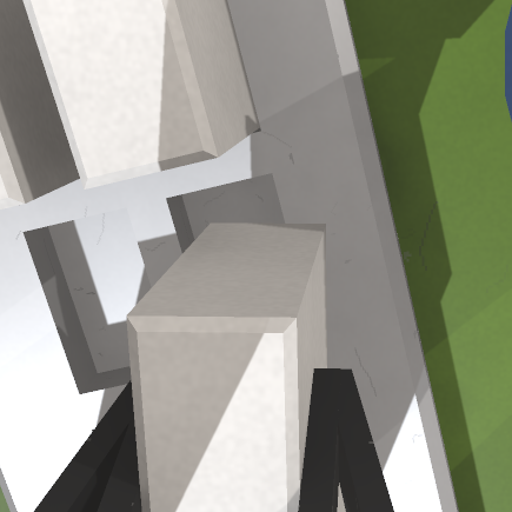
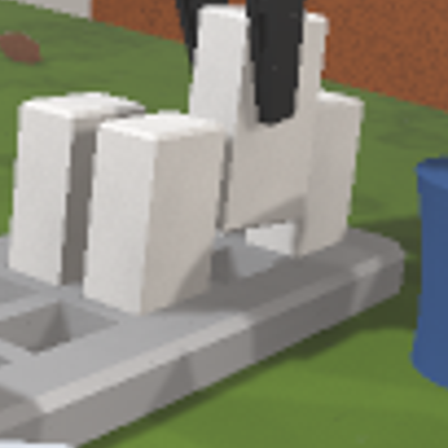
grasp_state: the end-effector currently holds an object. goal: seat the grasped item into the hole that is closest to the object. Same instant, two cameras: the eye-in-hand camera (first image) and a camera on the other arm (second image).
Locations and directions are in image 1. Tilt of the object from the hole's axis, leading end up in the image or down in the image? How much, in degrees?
0 degrees
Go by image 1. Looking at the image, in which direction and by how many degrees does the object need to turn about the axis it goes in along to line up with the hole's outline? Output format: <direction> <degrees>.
counterclockwise 13
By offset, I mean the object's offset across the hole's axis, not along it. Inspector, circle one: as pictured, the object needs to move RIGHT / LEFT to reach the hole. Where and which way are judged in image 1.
Left
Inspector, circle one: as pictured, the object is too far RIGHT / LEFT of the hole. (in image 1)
Right
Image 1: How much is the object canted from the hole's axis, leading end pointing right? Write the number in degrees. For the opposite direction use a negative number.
0
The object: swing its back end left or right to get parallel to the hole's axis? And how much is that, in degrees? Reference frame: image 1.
0 degrees
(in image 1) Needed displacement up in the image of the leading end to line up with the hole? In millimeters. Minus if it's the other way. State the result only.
2.5
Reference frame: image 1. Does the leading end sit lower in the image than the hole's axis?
Yes
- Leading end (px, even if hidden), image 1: [271, 313]
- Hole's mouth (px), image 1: [242, 272]
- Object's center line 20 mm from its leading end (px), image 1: [250, 366]
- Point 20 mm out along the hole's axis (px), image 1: [218, 311]
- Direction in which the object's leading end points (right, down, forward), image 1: [0.02, -0.35, 0.94]
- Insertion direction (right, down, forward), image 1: [0.01, -0.34, 0.94]
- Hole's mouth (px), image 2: [227, 264]
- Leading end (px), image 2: [241, 219]
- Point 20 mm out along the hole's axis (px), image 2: [239, 169]
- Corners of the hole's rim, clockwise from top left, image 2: [168, 266], [230, 245], [284, 262], [225, 284]
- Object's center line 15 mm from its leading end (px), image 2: [250, 145]
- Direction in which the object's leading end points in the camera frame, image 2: [-0.12, 0.97, 0.19]
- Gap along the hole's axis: 11.3 mm
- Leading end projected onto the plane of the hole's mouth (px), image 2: [235, 273]
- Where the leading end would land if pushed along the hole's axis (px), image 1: [280, 291]
